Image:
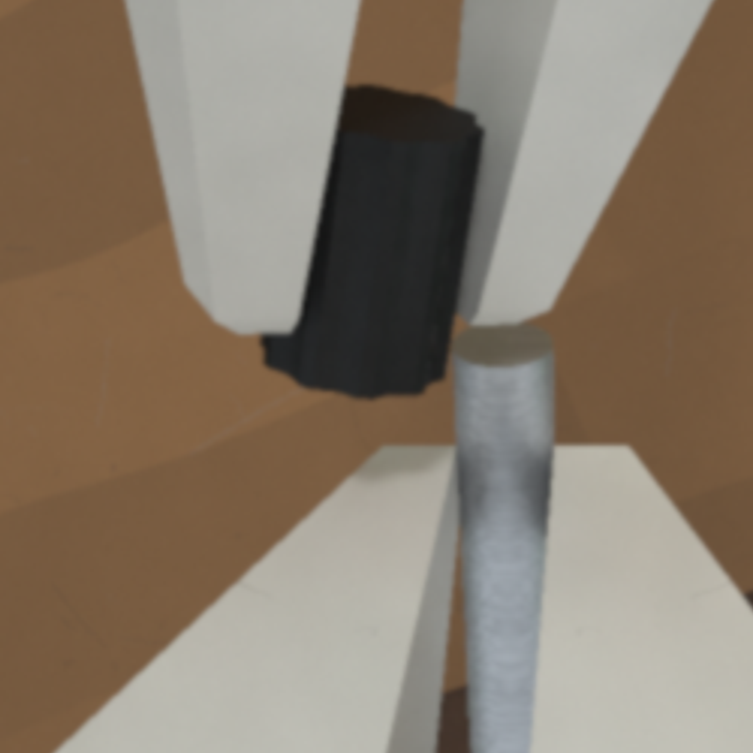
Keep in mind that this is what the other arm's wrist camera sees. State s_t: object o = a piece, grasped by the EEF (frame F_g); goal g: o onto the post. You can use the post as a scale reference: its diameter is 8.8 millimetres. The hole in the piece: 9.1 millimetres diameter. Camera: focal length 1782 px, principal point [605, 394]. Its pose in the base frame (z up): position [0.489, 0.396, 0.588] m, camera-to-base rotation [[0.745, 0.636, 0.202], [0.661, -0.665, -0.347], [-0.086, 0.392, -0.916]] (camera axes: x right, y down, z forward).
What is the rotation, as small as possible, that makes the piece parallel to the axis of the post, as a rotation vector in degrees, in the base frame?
[6, 4, 10]
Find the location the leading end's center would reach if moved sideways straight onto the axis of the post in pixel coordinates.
[501, 314]
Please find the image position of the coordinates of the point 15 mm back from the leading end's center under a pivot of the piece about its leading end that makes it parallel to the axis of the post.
[339, 188]
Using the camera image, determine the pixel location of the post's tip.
[502, 343]
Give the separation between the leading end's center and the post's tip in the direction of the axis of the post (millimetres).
3
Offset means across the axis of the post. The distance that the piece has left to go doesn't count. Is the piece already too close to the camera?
Yes
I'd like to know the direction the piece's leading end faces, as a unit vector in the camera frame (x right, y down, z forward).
[-0.18, 0.90, 0.39]
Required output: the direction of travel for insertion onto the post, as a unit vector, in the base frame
[0.65, -0.75, -0.10]
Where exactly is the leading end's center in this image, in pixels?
[353, 359]
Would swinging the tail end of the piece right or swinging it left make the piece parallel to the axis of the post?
Left
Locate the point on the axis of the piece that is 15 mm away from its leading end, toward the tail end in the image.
[377, 185]
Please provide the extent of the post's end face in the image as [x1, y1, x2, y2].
[451, 321, 552, 367]
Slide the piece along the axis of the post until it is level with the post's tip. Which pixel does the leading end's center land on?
[355, 389]
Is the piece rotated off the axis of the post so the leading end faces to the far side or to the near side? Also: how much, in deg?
4.5° to the near side
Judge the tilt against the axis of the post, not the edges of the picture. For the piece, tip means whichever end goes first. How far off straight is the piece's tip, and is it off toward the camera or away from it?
4.5°, toward the camera
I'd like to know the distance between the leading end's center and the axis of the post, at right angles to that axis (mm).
14
